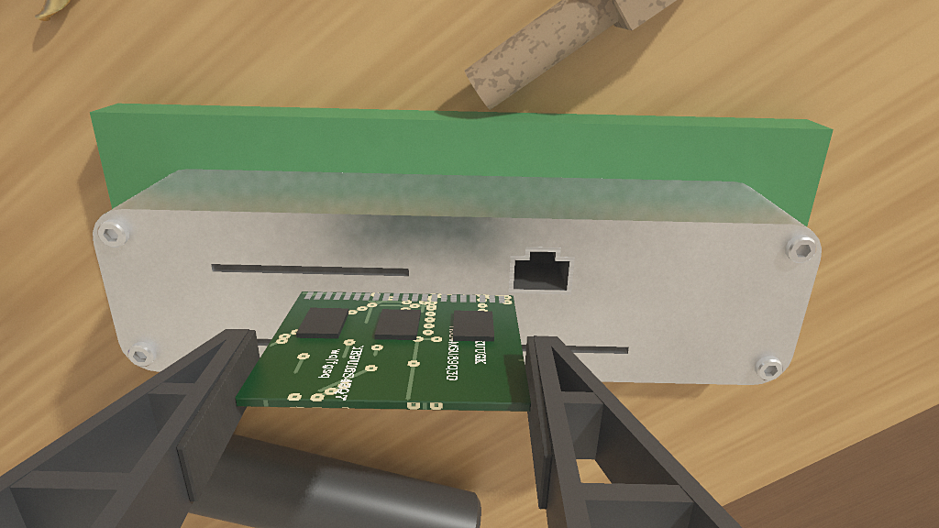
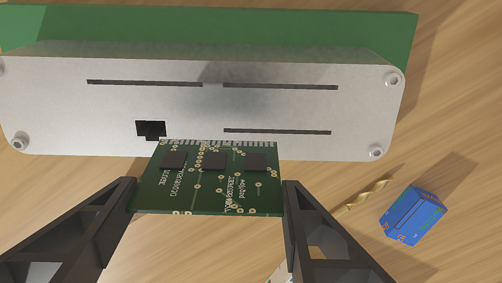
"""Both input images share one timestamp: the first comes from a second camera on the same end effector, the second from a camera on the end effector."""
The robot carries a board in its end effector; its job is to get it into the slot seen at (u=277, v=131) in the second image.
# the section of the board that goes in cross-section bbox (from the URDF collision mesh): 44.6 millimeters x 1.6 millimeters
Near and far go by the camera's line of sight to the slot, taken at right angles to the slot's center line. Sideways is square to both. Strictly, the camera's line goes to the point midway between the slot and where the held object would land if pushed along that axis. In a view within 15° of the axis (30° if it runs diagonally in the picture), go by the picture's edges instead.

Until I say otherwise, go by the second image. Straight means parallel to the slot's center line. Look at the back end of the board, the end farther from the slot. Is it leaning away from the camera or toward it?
Away
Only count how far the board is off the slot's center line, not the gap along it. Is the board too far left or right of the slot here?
left
